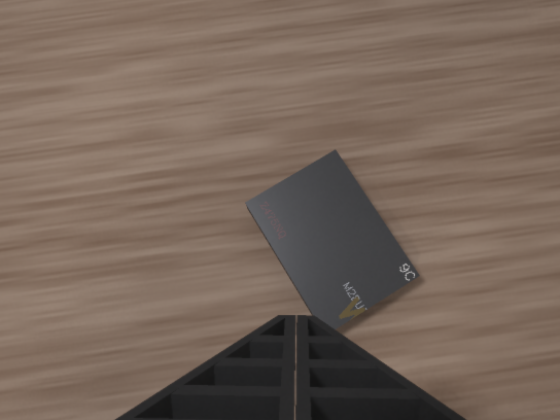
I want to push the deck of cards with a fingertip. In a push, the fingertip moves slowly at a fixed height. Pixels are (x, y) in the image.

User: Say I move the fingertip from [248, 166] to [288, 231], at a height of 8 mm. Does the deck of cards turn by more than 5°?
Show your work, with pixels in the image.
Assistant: In the image, it goes mostly down.
The center of mass is at [329, 240].
The push's line passes left of the center of mass.
Pushing down, left of the center of mass, turns it counterclockwise.
Answer: Yes.
